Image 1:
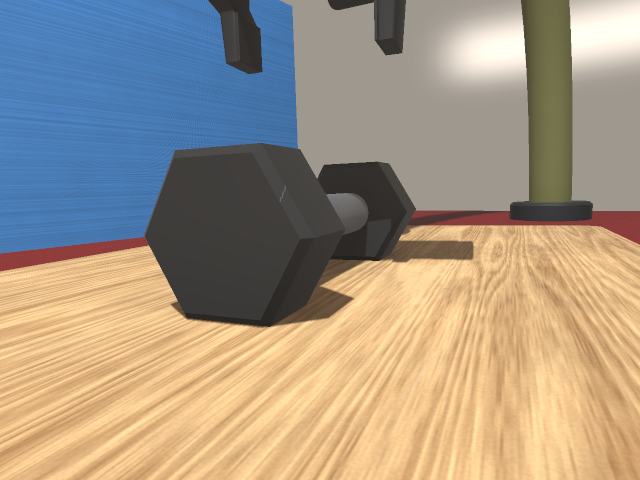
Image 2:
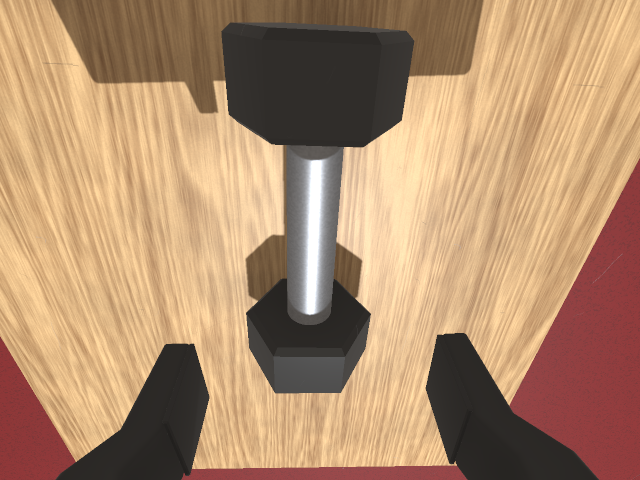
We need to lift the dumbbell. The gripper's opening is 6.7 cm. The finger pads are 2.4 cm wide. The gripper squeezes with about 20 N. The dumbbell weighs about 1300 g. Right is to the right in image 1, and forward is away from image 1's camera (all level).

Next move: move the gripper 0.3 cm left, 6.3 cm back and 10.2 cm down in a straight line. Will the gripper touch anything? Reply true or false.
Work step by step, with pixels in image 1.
Path of the gripper's tip: (312, 58) to (311, 291)
Height above the table: 10.9 cm to 0.7 cm
After 7.5 cm, a finger hits the dumbbell at (219, 191).
Answer: true
